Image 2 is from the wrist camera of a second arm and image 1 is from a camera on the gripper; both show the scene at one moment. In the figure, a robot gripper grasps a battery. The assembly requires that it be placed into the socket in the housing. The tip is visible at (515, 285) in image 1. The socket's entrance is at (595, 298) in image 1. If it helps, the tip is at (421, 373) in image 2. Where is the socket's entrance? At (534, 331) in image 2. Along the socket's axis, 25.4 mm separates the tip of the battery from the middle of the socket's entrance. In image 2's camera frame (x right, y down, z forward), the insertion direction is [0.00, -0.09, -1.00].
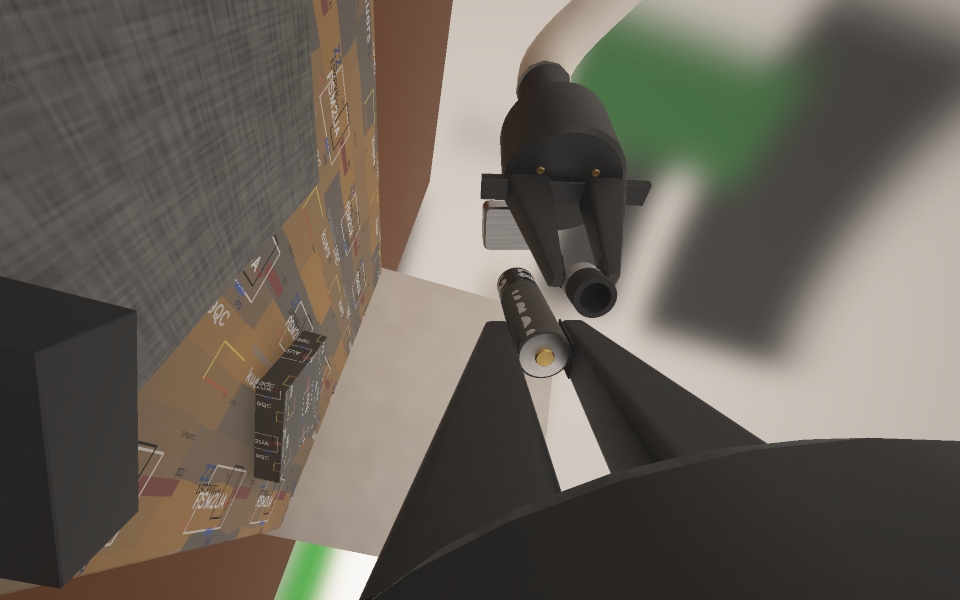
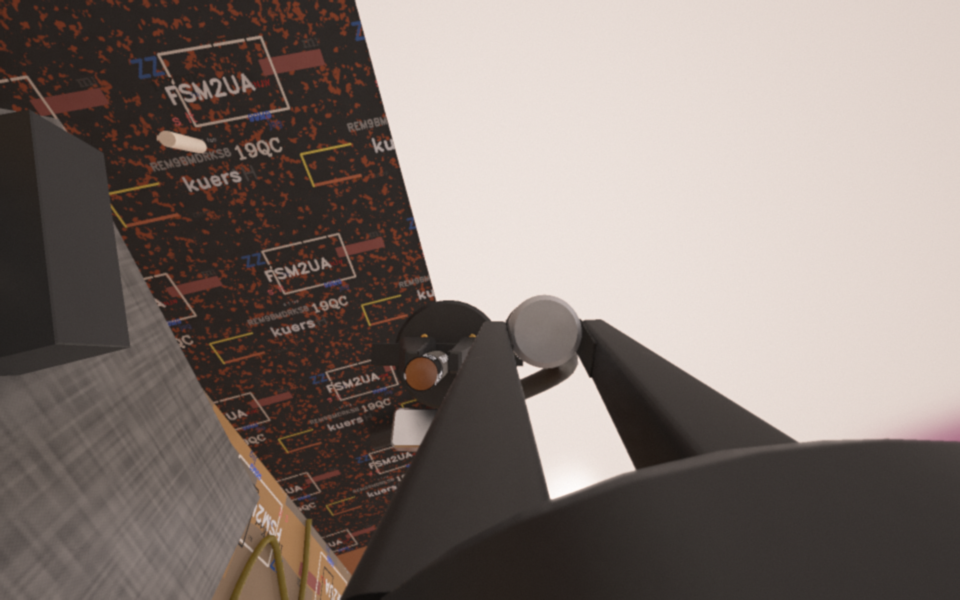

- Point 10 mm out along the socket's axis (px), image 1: (603, 307)
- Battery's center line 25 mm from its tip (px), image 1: (527, 313)
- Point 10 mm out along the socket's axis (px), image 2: (530, 332)
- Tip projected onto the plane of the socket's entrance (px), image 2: (409, 381)
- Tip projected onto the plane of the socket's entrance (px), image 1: (507, 263)

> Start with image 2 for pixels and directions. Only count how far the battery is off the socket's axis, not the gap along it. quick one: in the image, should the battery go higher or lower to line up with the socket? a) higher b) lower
a

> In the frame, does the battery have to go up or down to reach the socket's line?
It has to go up in the frame.

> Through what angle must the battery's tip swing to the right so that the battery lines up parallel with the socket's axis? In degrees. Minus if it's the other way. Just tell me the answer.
0

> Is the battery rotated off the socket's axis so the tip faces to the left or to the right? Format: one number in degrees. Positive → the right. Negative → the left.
0

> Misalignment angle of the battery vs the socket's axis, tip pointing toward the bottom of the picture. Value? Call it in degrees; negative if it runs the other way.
0

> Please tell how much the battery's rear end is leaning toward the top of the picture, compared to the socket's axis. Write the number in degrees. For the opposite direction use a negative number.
0
